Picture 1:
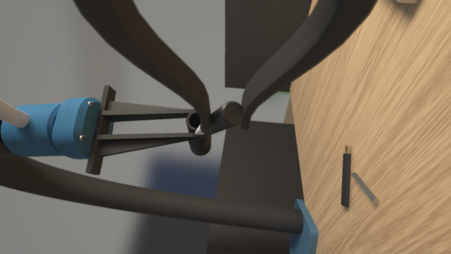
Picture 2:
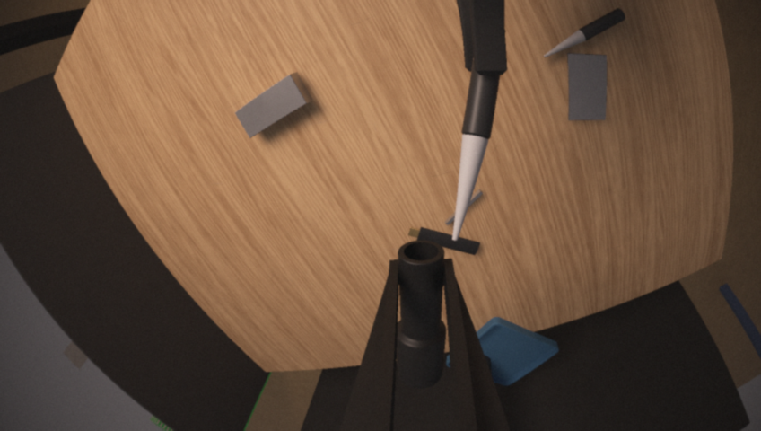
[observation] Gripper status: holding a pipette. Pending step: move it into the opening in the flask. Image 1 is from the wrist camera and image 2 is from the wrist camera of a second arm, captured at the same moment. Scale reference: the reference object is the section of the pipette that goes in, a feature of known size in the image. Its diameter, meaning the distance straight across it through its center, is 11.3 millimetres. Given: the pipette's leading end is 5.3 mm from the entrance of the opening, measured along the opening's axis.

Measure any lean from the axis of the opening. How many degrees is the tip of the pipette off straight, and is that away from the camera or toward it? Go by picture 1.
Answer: 16°, away from the camera

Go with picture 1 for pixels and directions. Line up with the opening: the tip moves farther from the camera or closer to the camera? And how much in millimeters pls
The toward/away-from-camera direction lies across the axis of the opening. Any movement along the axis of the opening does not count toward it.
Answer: 14 mm farther

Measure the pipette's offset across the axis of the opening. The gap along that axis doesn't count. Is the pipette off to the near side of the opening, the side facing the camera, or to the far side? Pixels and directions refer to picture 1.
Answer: near

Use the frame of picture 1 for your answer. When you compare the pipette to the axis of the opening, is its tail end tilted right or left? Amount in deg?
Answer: 12° right

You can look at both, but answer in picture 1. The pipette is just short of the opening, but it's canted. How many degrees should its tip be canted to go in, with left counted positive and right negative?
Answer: -12°
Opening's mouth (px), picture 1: [197, 120]
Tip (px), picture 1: [196, 133]
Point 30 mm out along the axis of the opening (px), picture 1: [195, 105]
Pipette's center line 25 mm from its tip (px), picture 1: [202, 129]
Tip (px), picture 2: [454, 239]
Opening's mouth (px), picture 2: [421, 251]
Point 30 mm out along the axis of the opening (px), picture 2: [420, 185]
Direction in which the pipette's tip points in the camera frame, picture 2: [-0.17, 0.97, 0.18]
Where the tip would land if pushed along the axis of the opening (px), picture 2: [454, 250]
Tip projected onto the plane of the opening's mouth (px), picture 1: [196, 135]

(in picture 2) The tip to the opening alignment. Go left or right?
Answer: Left

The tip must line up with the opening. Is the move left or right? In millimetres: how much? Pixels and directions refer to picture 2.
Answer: 14 mm left
